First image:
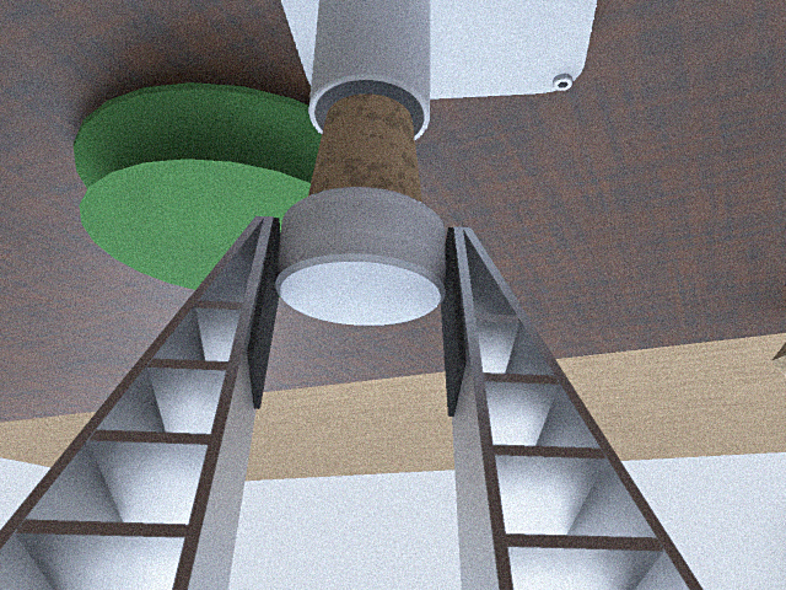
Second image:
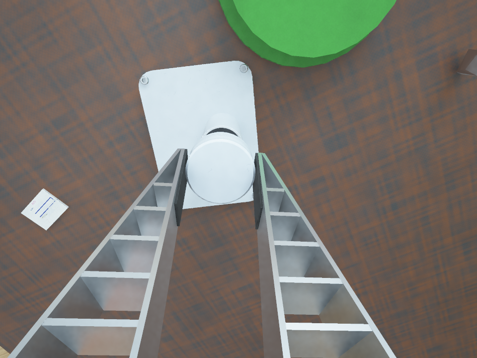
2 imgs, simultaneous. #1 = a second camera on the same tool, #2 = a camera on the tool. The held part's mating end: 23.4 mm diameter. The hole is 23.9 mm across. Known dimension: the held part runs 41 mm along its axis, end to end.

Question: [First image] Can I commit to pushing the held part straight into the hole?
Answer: Yes. It's lined up and straight, so guide it straight in.
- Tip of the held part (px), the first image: [369, 122]
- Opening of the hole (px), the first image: [369, 117]
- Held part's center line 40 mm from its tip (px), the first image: [360, 291]
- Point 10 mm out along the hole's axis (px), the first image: [367, 155]
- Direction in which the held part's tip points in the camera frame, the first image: [0.02, -0.91, 0.40]
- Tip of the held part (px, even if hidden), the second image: [221, 147]
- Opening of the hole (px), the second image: [221, 147]
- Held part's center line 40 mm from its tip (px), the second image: [220, 172]
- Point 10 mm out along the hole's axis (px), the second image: [221, 152]
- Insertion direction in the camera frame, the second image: [-0.03, -0.39, 0.92]
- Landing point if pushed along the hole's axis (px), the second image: [221, 147]
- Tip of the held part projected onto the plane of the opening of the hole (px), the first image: [369, 117]
